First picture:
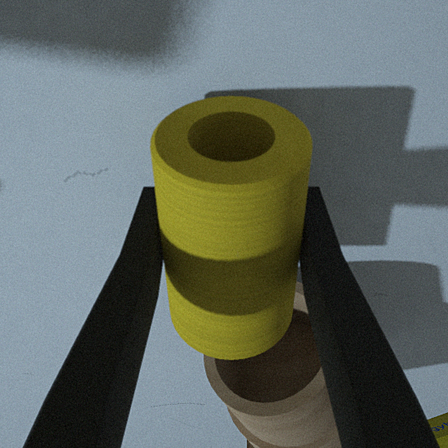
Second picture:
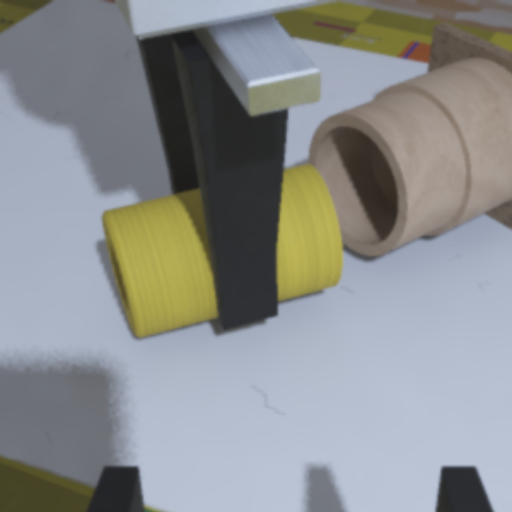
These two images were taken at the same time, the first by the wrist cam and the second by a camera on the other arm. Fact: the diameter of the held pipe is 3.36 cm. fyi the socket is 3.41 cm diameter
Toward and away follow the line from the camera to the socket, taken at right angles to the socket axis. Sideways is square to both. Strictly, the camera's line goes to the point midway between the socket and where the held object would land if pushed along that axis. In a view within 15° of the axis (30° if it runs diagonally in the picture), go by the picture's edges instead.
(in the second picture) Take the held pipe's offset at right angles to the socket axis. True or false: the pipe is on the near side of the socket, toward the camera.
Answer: True

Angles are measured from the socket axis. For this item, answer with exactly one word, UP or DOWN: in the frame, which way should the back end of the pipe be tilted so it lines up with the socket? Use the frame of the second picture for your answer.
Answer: DOWN

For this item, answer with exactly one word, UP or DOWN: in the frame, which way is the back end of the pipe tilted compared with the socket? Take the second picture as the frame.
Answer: UP

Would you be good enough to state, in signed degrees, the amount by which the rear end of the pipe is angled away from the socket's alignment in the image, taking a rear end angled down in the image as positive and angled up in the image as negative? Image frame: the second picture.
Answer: -9.3°

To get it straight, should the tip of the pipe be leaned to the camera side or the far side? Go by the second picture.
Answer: Lean it 18.1° to the far side.

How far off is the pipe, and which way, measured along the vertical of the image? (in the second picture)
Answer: 6 mm toward the bottom

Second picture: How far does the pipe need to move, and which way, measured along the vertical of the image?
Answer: 6 mm toward the top
